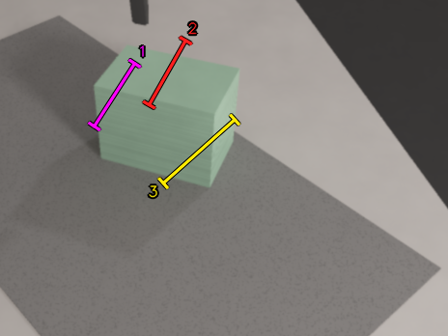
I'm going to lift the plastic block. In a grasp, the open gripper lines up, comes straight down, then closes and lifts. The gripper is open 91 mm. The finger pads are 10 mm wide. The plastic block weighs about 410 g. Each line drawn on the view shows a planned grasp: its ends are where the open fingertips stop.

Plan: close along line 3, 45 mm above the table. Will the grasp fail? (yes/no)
yes
